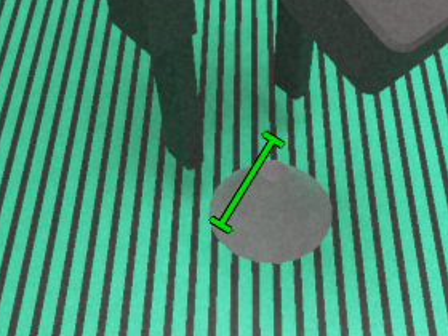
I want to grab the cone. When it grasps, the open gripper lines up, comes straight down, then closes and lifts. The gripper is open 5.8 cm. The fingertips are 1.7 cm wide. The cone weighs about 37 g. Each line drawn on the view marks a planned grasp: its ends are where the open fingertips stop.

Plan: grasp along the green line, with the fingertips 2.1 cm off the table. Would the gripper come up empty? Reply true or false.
true
